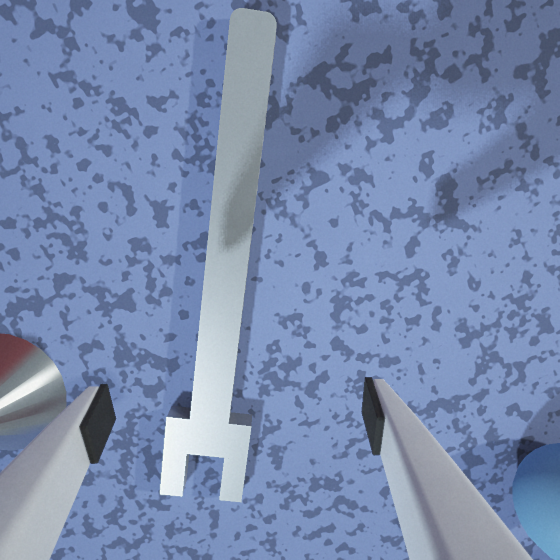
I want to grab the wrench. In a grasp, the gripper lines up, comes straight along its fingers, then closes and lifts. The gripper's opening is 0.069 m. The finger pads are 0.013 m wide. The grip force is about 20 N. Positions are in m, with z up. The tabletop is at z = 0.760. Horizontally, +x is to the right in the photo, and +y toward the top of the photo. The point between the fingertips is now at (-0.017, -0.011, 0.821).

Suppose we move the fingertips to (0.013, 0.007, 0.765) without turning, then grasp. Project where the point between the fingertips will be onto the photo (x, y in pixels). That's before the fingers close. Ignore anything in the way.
(324, 285)

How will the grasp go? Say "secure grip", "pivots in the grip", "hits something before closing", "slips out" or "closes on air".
hits something before closing

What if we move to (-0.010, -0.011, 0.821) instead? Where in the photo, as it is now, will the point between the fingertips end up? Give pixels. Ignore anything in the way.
(264, 397)

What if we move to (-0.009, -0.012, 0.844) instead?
(269, 446)
